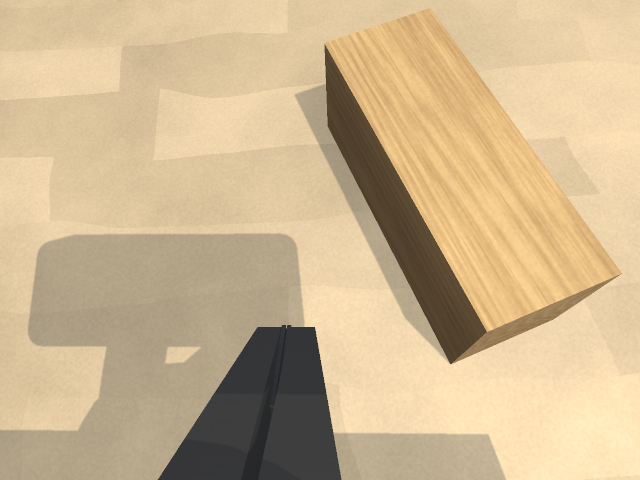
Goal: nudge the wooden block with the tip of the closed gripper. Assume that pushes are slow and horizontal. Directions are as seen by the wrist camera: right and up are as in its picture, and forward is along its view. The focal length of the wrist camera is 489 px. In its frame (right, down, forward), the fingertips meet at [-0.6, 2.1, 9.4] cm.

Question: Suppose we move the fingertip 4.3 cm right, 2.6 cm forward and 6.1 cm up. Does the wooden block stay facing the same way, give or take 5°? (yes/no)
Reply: no

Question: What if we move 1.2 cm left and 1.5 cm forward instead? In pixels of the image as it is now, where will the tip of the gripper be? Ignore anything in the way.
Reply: [238, 332]

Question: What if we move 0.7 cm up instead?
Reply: [288, 310]

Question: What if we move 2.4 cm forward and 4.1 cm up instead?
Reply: [294, 157]
